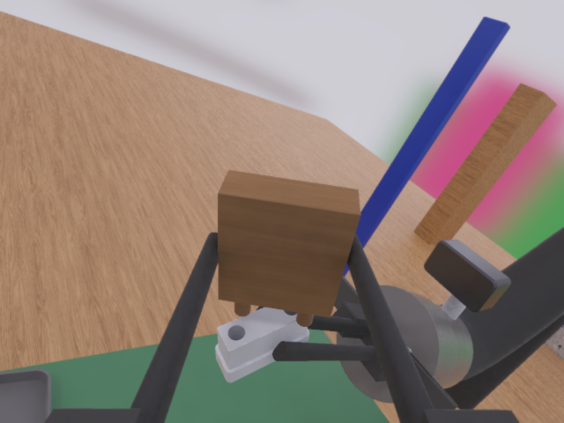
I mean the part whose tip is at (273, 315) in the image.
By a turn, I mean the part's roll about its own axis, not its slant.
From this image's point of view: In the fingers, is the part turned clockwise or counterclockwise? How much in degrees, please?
clockwise, 6.5°
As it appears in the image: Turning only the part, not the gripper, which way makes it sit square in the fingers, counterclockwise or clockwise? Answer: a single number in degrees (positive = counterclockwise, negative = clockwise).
6.5
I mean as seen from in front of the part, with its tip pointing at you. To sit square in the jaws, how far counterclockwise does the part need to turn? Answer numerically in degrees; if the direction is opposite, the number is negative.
-6.5
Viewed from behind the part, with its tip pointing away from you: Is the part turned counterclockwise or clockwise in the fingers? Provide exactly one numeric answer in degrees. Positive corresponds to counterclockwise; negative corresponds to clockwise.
-6.5
